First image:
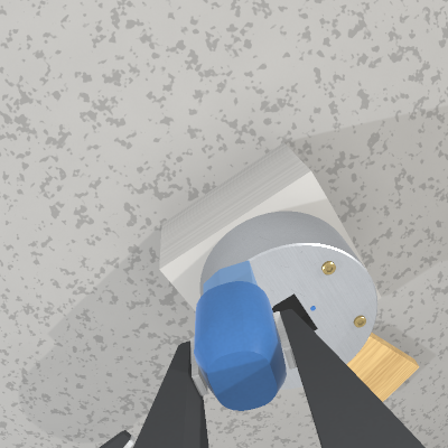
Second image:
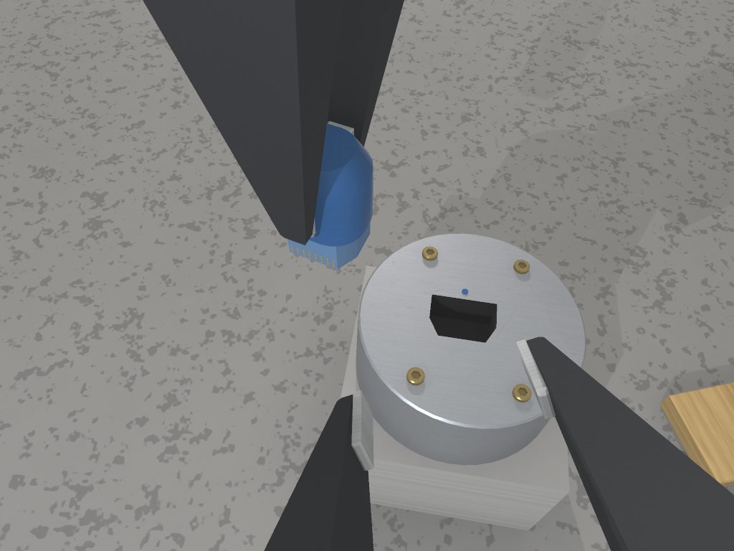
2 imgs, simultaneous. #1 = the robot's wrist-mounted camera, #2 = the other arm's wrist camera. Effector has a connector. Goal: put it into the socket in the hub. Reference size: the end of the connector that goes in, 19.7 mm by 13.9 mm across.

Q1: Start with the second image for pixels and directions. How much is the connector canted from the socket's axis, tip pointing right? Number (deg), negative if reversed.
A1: +2
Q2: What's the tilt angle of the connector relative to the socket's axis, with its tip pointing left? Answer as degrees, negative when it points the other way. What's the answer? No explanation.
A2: -2
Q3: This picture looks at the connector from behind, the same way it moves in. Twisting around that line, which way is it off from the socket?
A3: Clockwise.
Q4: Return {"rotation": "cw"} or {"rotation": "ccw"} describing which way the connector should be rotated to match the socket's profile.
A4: {"rotation": "ccw"}
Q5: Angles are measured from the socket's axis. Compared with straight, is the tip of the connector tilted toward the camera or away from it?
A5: The tip is tilted 3° away from the camera.
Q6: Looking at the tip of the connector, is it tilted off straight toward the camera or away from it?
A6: Away
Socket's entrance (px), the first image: (290, 321)
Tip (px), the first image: (235, 296)
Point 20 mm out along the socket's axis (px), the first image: (302, 354)
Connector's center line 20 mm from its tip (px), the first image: (239, 341)
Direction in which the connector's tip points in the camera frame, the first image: [0.05, -0.47, 0.88]
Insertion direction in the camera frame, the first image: [-0.01, -0.46, 0.89]
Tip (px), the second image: (325, 241)
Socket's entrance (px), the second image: (463, 318)
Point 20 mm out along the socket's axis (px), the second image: (475, 280)
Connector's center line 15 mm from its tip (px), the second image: (321, 204)
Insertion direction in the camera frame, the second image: [-0.04, 0.59, 0.81]
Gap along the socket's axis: 31 mm
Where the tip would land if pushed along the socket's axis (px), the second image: (327, 306)
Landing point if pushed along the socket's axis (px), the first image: (224, 246)
